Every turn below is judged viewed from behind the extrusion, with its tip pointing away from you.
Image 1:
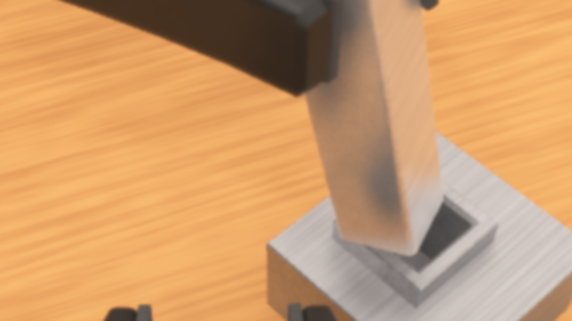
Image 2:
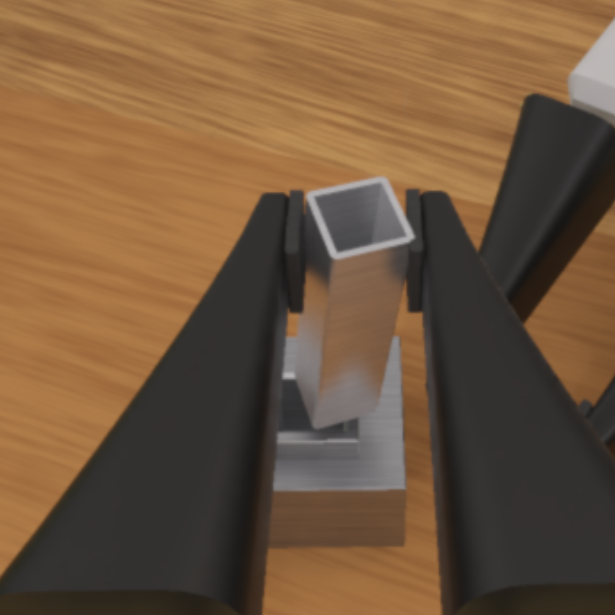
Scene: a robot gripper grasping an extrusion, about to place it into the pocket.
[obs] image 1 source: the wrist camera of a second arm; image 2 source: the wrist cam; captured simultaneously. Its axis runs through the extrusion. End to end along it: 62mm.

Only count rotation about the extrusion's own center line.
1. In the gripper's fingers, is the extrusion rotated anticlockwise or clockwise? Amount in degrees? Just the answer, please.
20° anticlockwise
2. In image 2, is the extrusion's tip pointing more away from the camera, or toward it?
away
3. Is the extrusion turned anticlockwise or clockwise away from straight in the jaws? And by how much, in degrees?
20° anticlockwise
